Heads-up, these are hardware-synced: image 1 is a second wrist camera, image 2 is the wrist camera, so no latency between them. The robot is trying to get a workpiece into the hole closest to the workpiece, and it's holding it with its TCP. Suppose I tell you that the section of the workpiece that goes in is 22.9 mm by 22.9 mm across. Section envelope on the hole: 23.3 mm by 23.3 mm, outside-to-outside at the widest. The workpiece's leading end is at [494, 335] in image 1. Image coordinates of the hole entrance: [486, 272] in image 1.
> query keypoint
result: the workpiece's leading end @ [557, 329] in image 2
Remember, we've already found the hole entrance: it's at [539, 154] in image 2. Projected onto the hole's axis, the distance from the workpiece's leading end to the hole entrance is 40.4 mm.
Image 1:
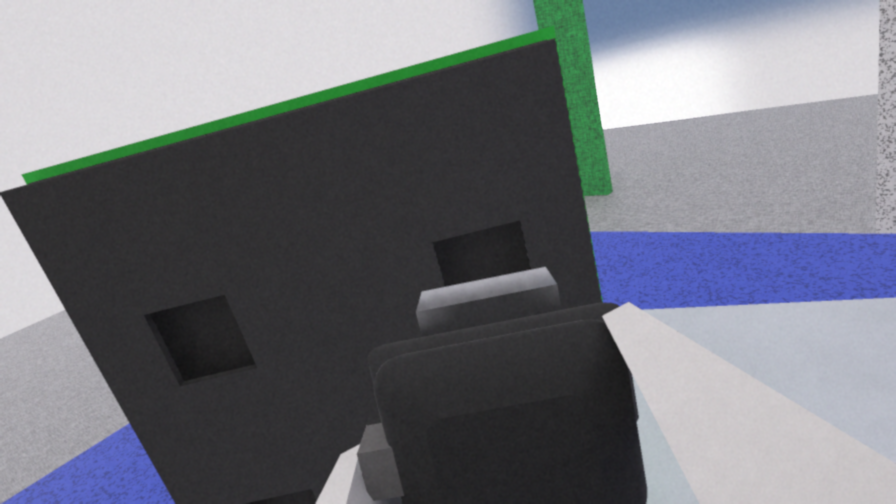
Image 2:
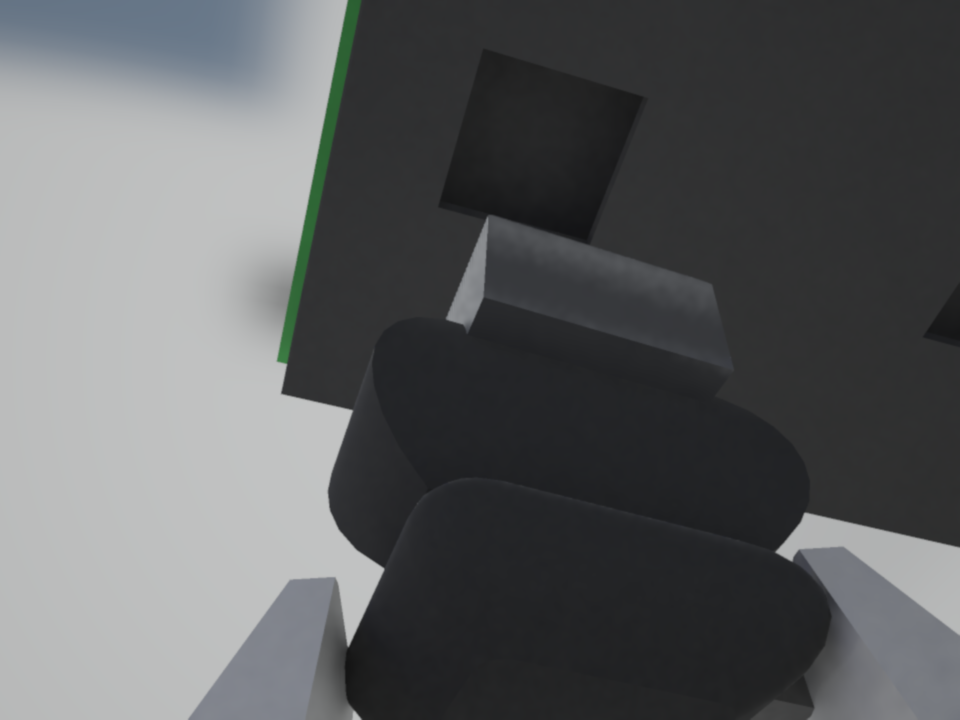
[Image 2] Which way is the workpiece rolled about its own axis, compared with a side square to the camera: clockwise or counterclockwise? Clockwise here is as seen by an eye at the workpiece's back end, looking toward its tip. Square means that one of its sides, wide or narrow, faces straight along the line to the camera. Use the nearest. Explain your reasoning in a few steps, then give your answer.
Across its tip, its midline runs from [457, 300] to [652, 357]
Square to the camera, that would run from [453, 333] to [663, 325]
So it's rolled about 24° clockwise
So: Clockwise
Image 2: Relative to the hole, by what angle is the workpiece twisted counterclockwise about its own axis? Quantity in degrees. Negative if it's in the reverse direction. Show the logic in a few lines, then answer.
Across its tip, its midline runs from [457, 300] to [652, 357]
Matched to the hole, that would run from [455, 304] to [654, 354]
So it's rolled about 2° clockwise
So: -2
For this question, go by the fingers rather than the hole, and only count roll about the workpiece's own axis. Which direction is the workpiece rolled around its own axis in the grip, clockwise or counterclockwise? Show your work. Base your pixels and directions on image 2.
Across its tip, its midline runs from [457, 300] to [652, 357]
Square in the fingers, that would run from [452, 329] to [662, 329]
So it's rolled about 20° clockwise
So: Clockwise
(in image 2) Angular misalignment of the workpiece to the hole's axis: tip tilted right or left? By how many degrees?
Right, 4°
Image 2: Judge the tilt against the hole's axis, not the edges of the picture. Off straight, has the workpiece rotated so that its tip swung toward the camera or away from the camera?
Toward the camera
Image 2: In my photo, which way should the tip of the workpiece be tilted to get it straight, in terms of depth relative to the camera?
Away from the camera
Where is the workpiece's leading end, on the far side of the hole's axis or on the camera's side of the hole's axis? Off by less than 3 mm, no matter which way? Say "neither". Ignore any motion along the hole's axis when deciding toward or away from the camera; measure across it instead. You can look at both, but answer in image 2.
Far side
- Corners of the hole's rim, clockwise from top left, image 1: [431, 242], [520, 220], [538, 300], [454, 321]
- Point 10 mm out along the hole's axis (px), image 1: [489, 287]
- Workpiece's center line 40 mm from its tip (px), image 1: [515, 458]
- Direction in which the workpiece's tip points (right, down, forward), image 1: [0.03, -0.19, 0.98]
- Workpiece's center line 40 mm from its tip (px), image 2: [571, 700]
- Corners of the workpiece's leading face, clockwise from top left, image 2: [492, 214], [701, 280], [609, 423], [427, 373]
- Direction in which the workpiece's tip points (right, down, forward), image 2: [0.04, -0.67, 0.74]
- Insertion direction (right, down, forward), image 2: [-0.01, -0.55, 0.83]
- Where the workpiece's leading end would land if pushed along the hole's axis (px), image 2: [534, 181]
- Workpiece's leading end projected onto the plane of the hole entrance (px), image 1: [480, 259]
